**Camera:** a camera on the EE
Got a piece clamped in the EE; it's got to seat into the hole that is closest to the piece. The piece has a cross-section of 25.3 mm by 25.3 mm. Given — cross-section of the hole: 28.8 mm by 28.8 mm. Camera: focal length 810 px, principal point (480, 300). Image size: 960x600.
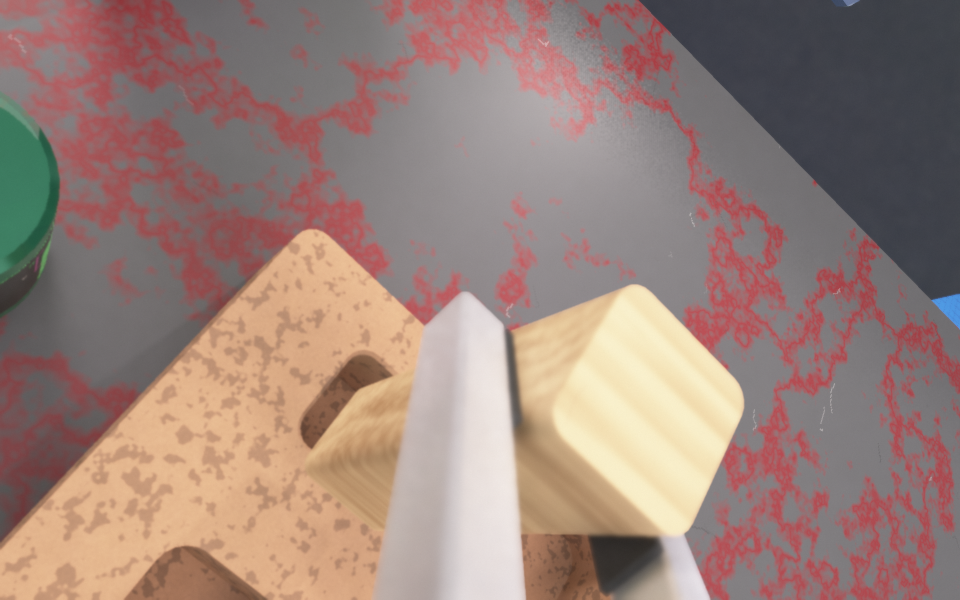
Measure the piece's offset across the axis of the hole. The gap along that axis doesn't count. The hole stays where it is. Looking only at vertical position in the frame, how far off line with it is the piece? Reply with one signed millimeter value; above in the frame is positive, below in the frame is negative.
-8 mm
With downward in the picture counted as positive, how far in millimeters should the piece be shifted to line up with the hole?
-8 mm
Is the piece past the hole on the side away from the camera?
No
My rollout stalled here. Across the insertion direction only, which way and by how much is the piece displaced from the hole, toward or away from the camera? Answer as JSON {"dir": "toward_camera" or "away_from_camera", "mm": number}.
{"dir": "toward_camera", "mm": 8}
